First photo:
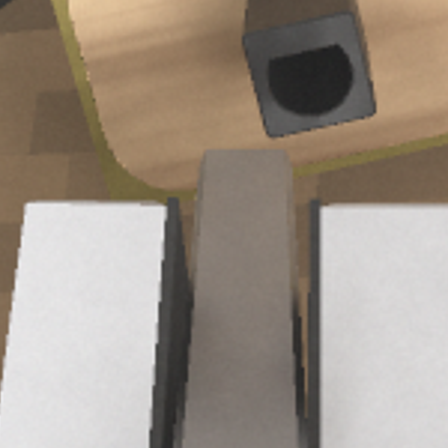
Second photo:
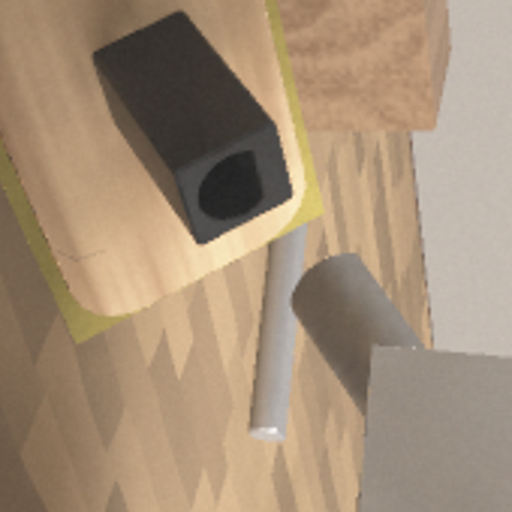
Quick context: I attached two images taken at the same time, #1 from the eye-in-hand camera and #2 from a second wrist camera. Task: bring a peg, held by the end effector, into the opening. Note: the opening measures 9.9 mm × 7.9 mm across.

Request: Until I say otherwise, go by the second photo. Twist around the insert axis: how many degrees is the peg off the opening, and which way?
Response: 14°, clockwise

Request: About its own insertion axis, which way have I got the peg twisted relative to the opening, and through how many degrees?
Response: Clockwise, through 14 degrees.

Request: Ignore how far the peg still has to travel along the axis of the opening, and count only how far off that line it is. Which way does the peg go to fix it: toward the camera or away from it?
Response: Away from the camera, 6.6 mm.

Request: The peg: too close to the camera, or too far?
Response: Too close
